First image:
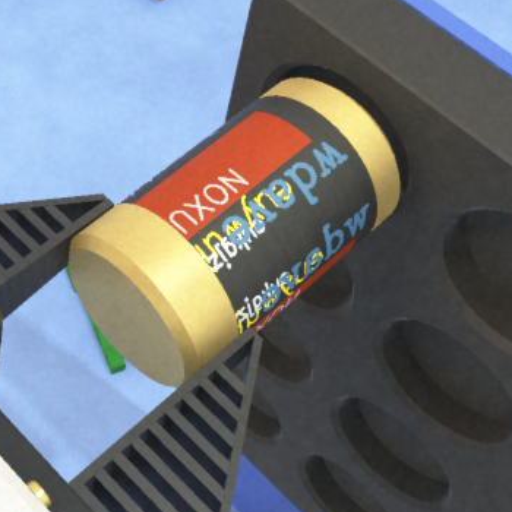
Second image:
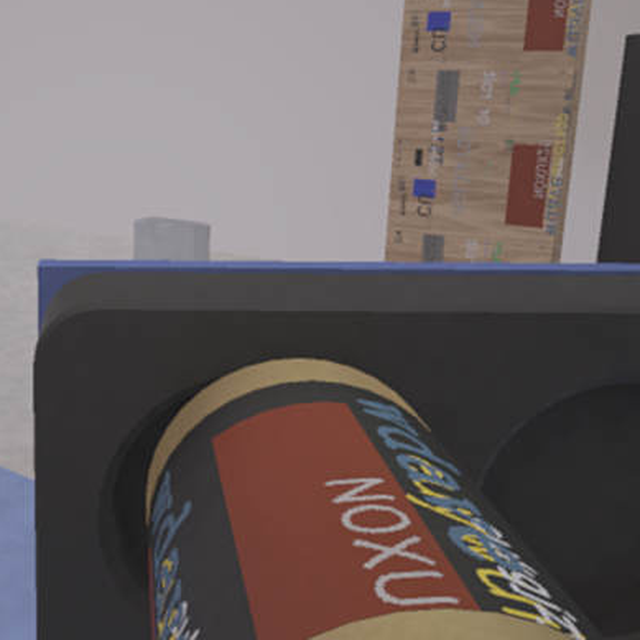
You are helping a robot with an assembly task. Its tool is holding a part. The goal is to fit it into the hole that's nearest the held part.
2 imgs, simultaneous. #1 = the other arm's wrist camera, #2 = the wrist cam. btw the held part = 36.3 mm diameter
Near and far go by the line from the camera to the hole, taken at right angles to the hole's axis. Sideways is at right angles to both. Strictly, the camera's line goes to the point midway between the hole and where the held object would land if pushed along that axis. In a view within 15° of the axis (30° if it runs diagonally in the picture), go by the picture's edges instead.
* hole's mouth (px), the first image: (331, 144)
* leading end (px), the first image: (335, 147)
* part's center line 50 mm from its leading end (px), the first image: (166, 284)
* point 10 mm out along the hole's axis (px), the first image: (302, 168)
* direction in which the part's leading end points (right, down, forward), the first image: [0.74, -0.55, 0.38]
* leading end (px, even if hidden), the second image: (289, 489)
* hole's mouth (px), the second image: (253, 519)
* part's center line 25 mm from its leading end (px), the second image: (339, 617)
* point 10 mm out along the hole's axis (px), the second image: (266, 562)
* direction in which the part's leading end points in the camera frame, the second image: [0.01, -0.21, 0.98]
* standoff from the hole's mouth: 5.3 mm
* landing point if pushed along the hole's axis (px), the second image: (281, 469)
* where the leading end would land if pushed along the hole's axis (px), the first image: (351, 133)

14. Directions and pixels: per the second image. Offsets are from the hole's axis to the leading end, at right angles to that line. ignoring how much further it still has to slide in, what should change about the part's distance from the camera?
make it farther

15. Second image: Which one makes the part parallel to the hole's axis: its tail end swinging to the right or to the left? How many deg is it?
right, 1 degree
